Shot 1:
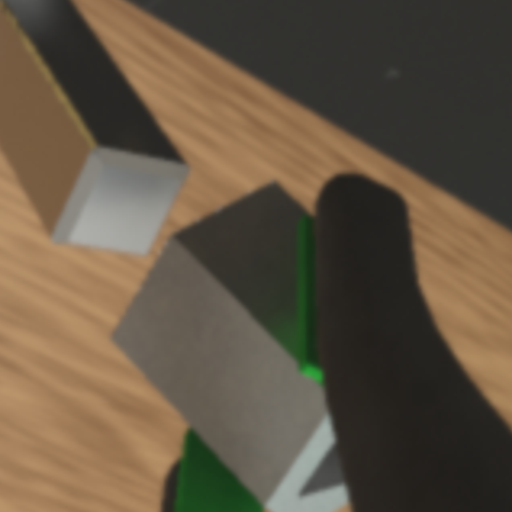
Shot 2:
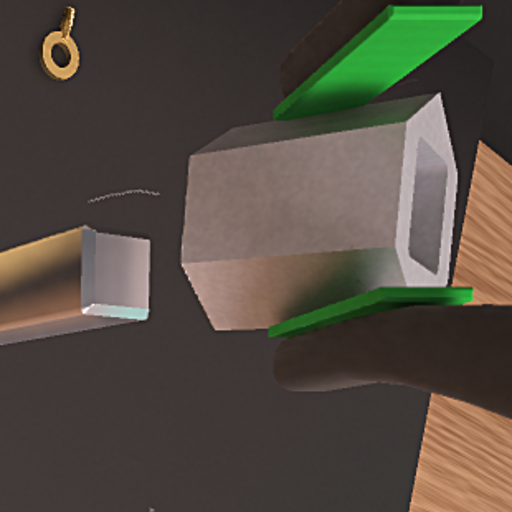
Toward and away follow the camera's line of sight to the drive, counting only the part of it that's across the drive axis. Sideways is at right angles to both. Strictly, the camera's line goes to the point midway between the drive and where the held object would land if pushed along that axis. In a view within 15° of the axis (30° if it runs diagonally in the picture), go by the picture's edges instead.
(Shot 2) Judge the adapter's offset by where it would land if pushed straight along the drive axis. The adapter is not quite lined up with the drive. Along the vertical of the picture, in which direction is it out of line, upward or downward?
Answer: Upward
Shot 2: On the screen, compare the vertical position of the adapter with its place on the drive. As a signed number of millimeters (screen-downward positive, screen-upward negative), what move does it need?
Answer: +2.1 mm
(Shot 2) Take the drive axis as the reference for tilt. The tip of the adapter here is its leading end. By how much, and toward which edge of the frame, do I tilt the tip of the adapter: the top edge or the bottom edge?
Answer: 8° toward the bottom edge
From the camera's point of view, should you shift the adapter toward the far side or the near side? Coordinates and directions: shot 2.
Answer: The near side
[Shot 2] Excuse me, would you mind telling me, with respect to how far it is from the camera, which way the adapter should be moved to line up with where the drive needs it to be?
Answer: Nearer the camera
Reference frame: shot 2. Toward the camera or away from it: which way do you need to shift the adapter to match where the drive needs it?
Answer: Toward
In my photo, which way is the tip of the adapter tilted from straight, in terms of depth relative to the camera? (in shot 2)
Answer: Toward the camera
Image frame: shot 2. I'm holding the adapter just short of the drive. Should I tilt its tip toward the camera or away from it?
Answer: Away from the camera.
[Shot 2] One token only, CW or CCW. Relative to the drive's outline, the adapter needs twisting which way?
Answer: CCW
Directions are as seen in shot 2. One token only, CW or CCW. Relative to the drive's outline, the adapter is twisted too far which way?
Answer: CW
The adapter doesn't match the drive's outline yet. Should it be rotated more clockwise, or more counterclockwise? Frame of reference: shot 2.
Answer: It should be rotated more counterclockwise.
